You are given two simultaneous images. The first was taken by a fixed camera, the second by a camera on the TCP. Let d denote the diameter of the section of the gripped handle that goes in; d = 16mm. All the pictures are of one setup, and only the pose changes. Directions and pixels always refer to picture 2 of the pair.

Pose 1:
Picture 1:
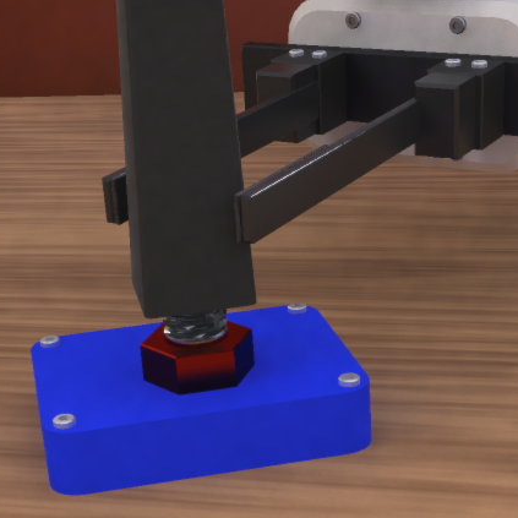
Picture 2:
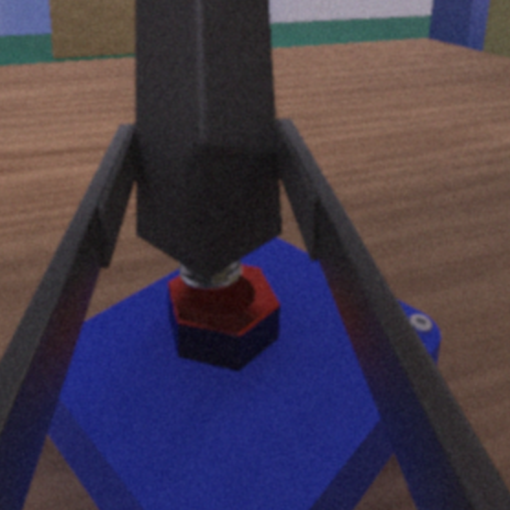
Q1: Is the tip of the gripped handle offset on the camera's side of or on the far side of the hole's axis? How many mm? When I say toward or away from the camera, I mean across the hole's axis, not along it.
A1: Far side, 3.9 mm
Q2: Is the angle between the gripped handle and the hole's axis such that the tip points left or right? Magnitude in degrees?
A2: Right, 2°
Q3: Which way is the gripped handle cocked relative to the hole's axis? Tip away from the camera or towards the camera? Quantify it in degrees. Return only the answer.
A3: Towards, 2°
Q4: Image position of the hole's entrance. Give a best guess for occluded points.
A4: [222, 291]
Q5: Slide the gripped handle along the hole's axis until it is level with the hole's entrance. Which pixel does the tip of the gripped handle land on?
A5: [210, 281]

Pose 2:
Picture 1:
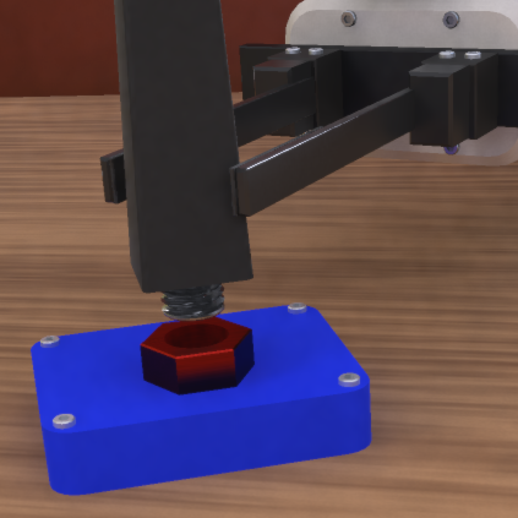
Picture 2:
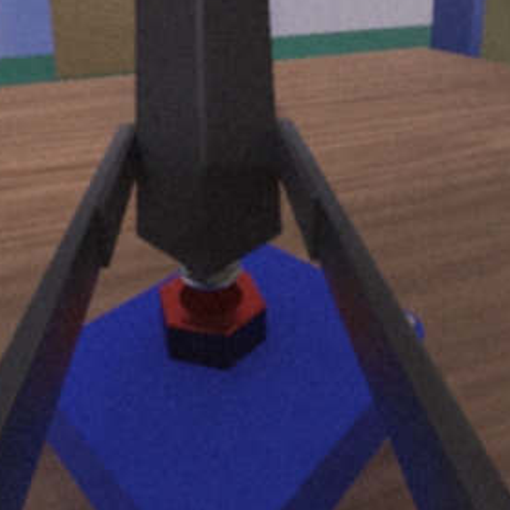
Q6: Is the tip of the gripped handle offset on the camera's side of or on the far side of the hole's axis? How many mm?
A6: 0.0 mm
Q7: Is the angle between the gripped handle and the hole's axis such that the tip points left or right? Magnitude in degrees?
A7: 0°
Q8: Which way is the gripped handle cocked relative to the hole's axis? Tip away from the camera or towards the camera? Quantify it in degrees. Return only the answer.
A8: 0°
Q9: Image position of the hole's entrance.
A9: [210, 295]
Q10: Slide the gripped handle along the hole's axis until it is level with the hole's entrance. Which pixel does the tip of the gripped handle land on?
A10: [210, 295]

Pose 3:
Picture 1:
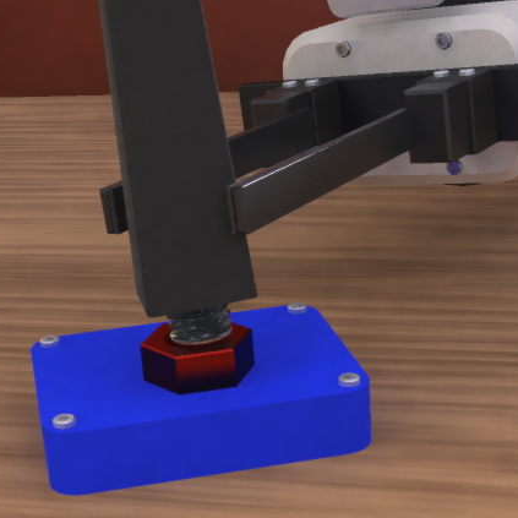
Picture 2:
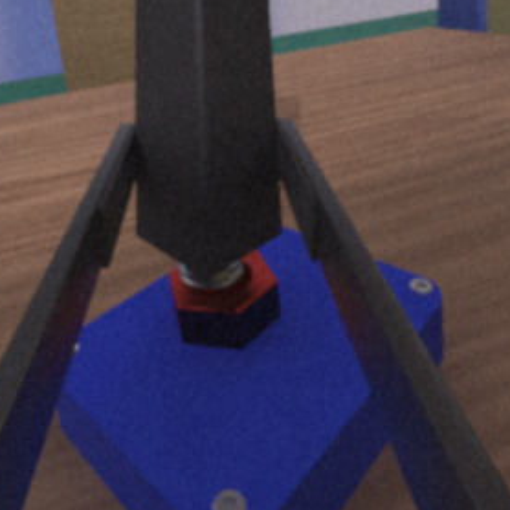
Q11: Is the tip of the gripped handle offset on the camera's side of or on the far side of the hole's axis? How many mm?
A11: Far side, 1.2 mm
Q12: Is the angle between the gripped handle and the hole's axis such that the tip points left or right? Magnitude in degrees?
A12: Left, 5°
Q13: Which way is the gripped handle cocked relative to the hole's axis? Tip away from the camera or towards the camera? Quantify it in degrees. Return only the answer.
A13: Away, 1°
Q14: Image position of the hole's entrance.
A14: [220, 275]
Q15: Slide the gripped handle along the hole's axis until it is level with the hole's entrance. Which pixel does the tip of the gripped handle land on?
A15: [210, 274]
